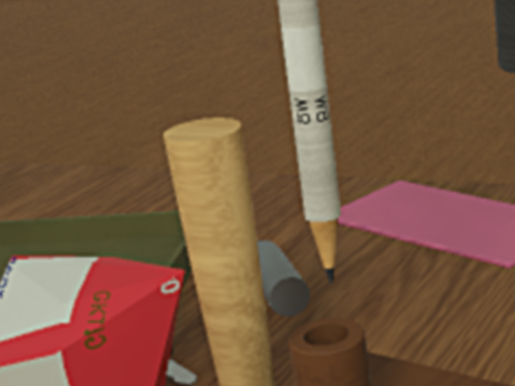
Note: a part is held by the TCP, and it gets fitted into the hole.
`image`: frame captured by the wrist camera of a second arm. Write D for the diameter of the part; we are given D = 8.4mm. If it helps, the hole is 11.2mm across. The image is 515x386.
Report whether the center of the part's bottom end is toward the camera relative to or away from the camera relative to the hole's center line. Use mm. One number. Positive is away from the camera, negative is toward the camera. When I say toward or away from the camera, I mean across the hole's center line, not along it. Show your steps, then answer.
Leading end at (331, 282), hole at (326, 334)
Gap along the axis ≈ 11.8 mm
Pushed straight in, it lands at (337, 326)
Its miss has a component of 6.5 px away from the camera
Scale that way ≈ 1.86 px/mm
Offset = 6.5 / 1.86 = 3.5 mm
Answer: +3.5
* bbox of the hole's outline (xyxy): [303, 324, 349, 345]
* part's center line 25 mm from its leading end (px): (319, 182)
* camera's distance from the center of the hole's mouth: 27.0 cm
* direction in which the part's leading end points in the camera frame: [0.09, 0.92, 0.38]
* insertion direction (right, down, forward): [0.10, 0.91, 0.41]
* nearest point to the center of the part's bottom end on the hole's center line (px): (320, 290)
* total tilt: 2°
